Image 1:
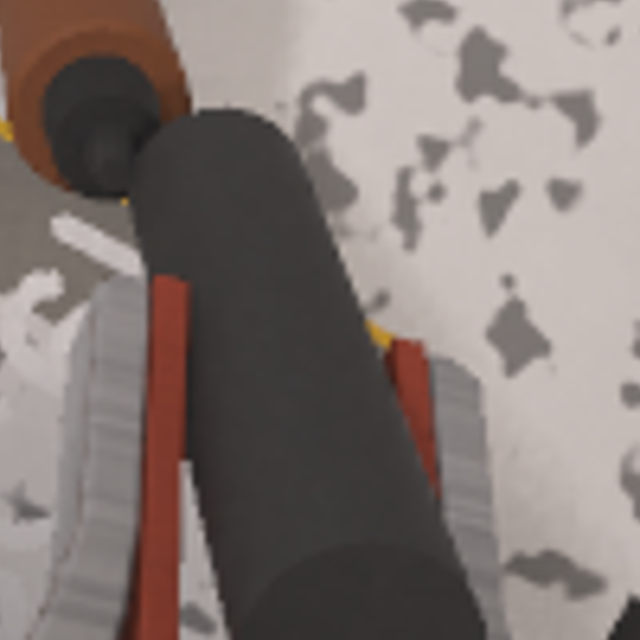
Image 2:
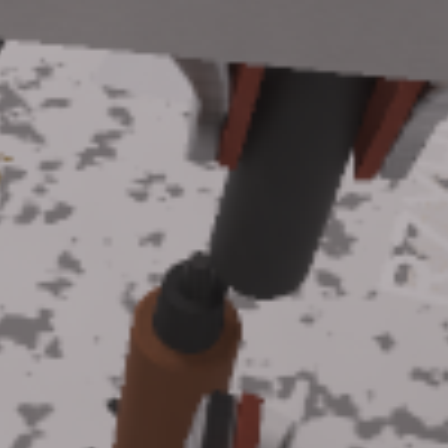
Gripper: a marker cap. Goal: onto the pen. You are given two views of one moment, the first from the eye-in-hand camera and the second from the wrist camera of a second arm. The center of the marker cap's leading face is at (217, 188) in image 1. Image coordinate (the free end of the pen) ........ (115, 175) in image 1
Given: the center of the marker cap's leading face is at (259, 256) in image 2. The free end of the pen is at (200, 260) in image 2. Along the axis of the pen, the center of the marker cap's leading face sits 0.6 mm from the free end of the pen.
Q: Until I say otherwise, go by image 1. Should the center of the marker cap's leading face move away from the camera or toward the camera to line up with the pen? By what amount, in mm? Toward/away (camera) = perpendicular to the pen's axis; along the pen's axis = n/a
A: Toward, 2.7 mm

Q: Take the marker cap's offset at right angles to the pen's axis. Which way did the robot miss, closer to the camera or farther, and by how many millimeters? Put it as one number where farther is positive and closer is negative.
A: +2.7 mm

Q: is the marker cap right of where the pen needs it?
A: yes

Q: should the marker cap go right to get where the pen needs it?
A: no

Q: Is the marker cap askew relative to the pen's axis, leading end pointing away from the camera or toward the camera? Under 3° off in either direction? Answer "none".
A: Toward

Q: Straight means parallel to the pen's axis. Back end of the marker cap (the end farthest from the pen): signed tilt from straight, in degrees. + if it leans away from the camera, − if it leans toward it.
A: 4.4°

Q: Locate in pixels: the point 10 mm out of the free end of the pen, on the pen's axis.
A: (130, 235)

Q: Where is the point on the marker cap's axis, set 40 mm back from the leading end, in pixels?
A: (329, 549)

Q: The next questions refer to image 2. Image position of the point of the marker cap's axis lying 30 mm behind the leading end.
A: (311, 88)

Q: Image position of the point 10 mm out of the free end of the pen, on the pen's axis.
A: (211, 203)

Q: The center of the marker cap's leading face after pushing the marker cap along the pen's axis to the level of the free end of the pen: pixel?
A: (258, 259)

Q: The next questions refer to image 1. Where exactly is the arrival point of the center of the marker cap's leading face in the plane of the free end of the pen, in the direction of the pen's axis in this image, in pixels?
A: (216, 185)
